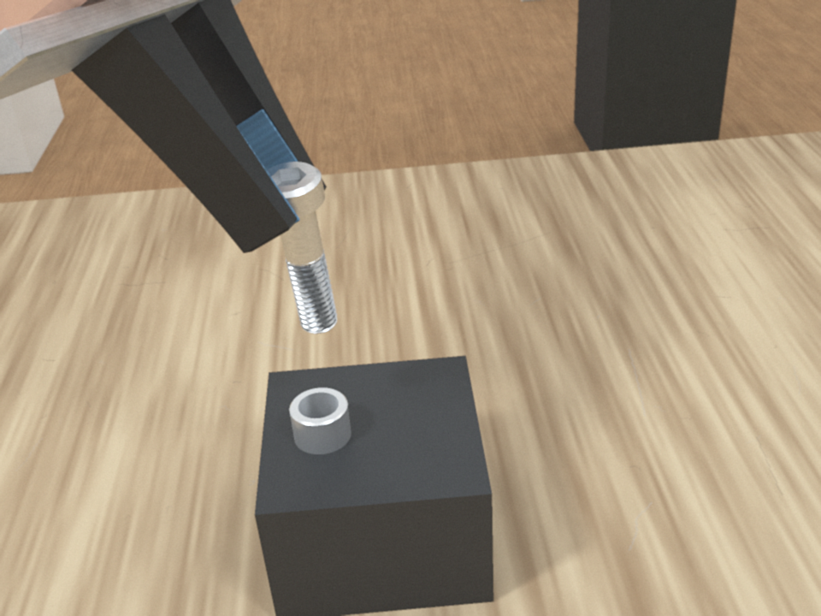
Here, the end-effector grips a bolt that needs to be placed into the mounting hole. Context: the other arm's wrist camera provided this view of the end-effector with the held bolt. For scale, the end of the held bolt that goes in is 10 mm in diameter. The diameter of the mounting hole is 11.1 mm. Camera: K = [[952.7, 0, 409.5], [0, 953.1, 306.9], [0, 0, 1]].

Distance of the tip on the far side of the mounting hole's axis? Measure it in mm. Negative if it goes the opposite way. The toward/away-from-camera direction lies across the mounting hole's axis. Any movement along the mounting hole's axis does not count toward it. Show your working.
Tip at (319, 322), mounting hole at (318, 405)
Gap along the axis ≈ 21.9 mm
Pushed straight in, it lands at (328, 387)
Its miss has a component of 15.9 px to the far side
Scale that way ≈ 2.28 px/mm
Offset = 15.9 / 2.28 = 7.0 mm
Answer: 7.0

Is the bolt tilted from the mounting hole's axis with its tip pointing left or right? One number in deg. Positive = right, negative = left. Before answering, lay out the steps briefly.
Tip at (319, 322)
30 mm back along its center line: (299, 229)
If it were straight, that would be at (305, 222)
The difference has a component of 7.6 px left
At about 4.1 px/mm, that's 7.6 / 4.1 = 1.9 mm
Its rear end leans asin(1.9 / 30) = 4° that way, so its tip points right
Answer: 4

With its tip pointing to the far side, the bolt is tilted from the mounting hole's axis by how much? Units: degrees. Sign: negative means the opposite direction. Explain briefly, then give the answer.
Tip at (319, 322)
30 mm back along its center line: (299, 229)
If it were straight, that would be at (305, 222)
The difference has a component of 4.8 px to the near side
At about 1.94 px/mm, that's 4.8 / 1.94 = 2.5 mm
Its rear end leans asin(2.5 / 30) = 5° that way, so its tip points to the far side
Answer: 5

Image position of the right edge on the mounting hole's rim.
(338, 402)

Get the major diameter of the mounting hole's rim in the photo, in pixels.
41

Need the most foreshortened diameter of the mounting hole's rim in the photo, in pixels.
26

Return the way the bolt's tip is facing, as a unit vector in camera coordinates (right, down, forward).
[0.11, 0.77, 0.63]

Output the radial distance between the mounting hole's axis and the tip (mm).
7.7
